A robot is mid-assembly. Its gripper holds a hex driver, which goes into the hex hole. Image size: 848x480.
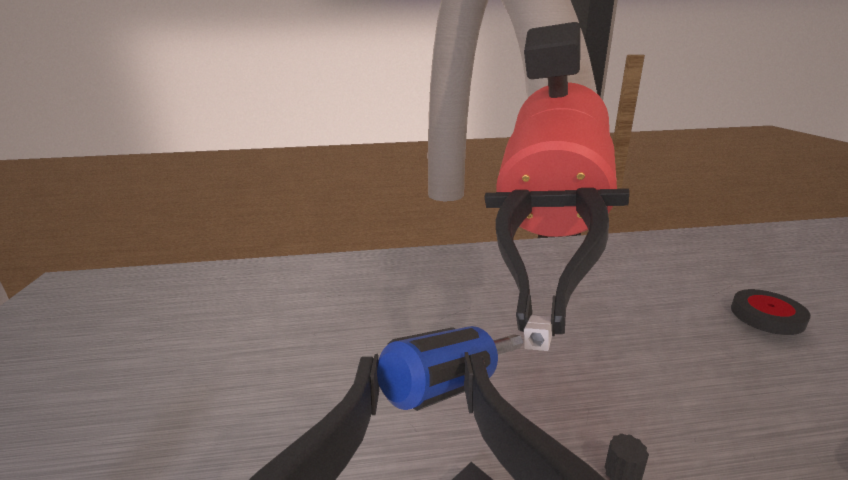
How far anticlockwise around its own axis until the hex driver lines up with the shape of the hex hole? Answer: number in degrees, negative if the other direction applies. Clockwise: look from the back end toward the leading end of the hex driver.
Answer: 0
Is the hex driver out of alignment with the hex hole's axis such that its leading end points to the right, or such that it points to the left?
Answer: right
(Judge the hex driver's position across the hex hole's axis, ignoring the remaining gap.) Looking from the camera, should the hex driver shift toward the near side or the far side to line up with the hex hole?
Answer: Near side
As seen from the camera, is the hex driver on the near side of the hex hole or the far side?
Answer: far
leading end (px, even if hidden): (517, 341)
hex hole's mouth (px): (536, 339)
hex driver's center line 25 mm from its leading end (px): (487, 350)
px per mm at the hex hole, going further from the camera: 2.1
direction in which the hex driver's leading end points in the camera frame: [0.66, 0.03, 0.75]
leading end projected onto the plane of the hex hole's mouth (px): (518, 338)
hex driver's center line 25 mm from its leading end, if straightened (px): (508, 360)
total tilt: 22°
